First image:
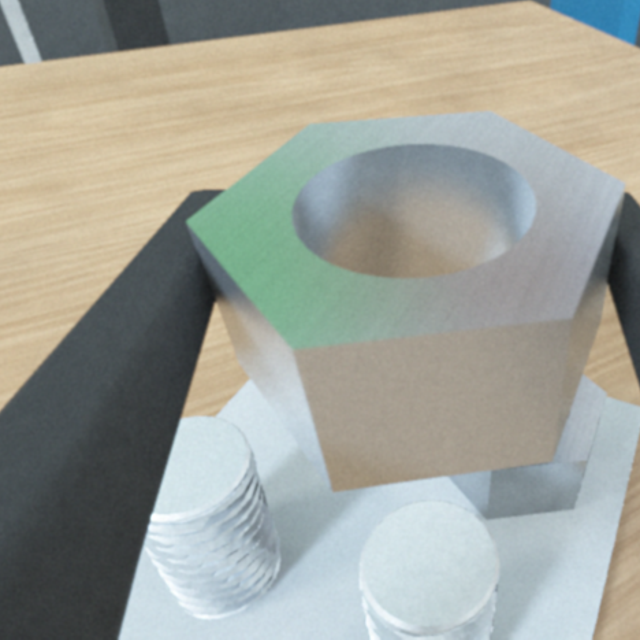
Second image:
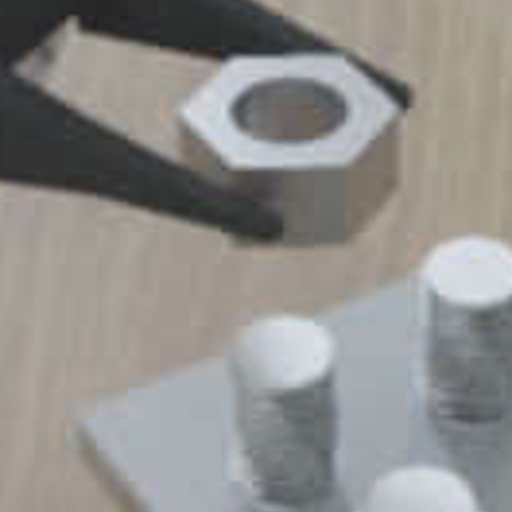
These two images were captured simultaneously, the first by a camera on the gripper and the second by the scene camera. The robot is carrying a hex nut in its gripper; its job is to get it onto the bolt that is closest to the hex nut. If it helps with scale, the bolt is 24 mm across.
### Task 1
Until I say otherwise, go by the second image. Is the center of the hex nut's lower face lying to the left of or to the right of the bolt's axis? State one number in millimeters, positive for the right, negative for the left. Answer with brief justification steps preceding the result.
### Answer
Lower end at [291, 192], bolt at [282, 350]
Gap along the axis ≈ 45.5 mm
Pushed straight on, it lands at [296, 355]
Its miss has a component of 13.6 px to the right
Scale that way ≈ 4.63 px/mm
Offset = 13.6 / 4.63 = 2.9 mm
So: 2.9

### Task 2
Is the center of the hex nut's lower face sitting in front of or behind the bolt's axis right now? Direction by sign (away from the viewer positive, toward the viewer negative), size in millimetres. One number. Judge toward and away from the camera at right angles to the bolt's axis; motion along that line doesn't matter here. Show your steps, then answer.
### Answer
The second image: lower end at [291, 192], bolt at [282, 350]
The first image: lower end at [426, 343], bolt at [430, 558]
Let g be the gap along the axis, d the offset away from the second image's camera, and s the offset to the right in the second image
s ≈ 2.9 mm
In the second image it looks 32.4 mm out along the axis: 0.74 g + 0.68 d = 32.4
In the first image it looks 24.5 mm out along the axis: 0.47 g - 0.52 d + 0.71 s = 24.5
Solving: g = 45.6 mm, d = -2.0 mm
So: -2.0

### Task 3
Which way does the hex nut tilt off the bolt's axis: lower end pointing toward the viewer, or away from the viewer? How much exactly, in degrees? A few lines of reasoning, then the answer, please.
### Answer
If it were straight, the hex nut would be seen about 50° from end-on
It's seen about 54° from end-on
Its tail end leans 54 - 50 = 4° away from the viewer, so its lower end points toward the viewer
So: 4° toward

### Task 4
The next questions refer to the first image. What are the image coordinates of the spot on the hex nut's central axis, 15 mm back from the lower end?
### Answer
[418, 244]

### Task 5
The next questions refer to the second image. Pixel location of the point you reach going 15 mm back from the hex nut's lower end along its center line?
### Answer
[289, 132]

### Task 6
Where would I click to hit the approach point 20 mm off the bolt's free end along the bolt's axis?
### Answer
[280, 280]

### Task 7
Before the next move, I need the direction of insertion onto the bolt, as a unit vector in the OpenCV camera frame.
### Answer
[0.00, 0.72, 0.70]

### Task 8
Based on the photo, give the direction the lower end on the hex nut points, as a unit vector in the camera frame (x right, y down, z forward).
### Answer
[0.00, 0.76, 0.65]

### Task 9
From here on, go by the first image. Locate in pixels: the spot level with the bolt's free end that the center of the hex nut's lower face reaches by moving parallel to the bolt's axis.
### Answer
[427, 539]

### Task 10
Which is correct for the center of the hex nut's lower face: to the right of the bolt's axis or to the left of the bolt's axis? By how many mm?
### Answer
0.4 mm left
